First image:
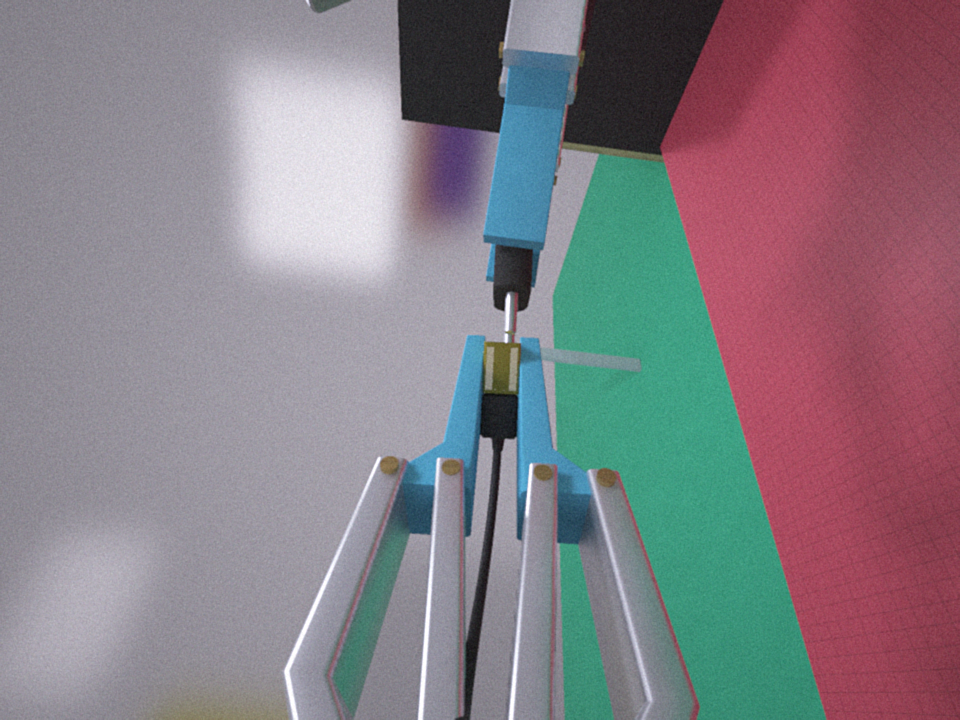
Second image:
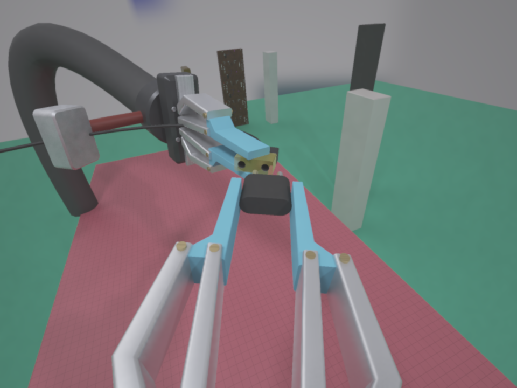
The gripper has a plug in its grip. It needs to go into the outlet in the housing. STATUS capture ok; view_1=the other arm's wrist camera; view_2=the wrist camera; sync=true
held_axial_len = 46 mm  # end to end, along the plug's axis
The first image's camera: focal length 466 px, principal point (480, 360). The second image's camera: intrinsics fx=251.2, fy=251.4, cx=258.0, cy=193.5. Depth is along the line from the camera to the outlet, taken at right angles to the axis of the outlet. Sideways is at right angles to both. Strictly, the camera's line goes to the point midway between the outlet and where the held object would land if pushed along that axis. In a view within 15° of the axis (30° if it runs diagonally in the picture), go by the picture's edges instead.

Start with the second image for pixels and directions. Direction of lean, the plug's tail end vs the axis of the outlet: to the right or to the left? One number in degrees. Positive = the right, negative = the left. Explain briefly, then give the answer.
Tip at (267, 172)
30 mm back along its center line: (266, 193)
If it were straight, that would be at (259, 192)
The difference has a component of 6.5 px to the right
At about 1.48 px/mm, that's 6.5 / 1.48 = 4.4 mm
Its tail end leans asin(4.4 / 30) = 8° that way, so its tip points to the left
Final answer: 8

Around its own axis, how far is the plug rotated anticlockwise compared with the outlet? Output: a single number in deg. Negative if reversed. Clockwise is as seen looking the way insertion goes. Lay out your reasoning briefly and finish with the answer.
Across its tip, its midline runs from (252, 171) to (282, 173)
Matched to the outlet, that would run from (252, 171) to (282, 173)
So it's rolled about 0°
Final answer: 0

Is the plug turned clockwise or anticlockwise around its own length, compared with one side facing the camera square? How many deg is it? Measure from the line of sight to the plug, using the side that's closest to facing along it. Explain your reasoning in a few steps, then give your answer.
Across its tip, its midline runs from (252, 171) to (282, 173)
Square to the camera, that would run from (252, 171) to (282, 173)
So it's rolled about 0°
Final answer: 0 degrees

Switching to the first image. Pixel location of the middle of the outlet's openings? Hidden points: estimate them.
(502, 345)

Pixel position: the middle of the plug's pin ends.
(509, 339)

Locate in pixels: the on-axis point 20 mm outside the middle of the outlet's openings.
(505, 288)

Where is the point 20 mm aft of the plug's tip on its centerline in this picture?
(511, 289)

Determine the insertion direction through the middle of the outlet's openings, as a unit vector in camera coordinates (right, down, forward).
[-0.05, 1.00, -0.03]

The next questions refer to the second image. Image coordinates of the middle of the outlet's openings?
(253, 166)

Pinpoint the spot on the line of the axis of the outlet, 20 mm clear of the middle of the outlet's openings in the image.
(246, 177)

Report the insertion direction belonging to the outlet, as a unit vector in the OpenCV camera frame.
[0.22, -0.51, 0.83]

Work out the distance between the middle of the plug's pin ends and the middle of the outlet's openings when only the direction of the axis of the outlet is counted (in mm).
3.0

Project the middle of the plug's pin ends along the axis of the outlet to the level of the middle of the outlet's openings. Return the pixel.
(268, 171)

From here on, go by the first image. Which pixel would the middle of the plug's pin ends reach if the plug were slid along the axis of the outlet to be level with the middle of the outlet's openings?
(509, 347)

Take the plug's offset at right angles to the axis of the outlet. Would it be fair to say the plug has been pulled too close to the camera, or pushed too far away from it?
pushed

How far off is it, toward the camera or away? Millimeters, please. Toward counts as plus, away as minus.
-12.1 mm
